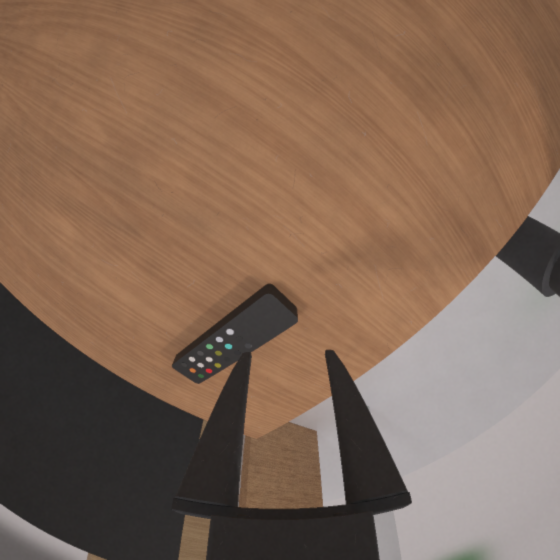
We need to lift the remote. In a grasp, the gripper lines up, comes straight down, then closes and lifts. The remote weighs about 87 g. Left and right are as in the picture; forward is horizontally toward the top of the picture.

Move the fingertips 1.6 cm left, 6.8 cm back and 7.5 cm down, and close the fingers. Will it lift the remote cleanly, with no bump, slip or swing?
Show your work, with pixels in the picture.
Open fingertips: [246, 346] and [291, 345]
Their height above the table: 1.1 cm
Way in: a finger hits the remote at [246, 348].
Answer: No.
